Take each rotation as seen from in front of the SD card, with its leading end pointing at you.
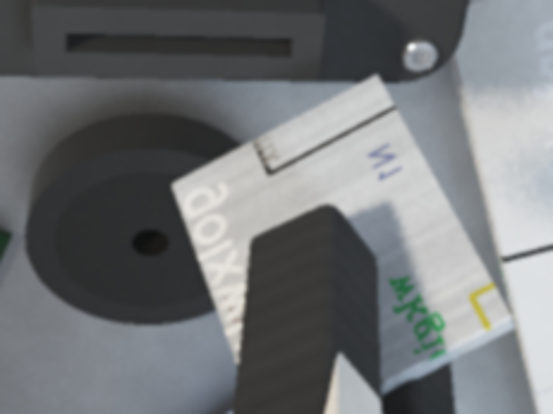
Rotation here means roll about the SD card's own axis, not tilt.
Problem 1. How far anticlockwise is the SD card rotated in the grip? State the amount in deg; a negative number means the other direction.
7

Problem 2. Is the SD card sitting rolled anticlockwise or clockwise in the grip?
anticlockwise
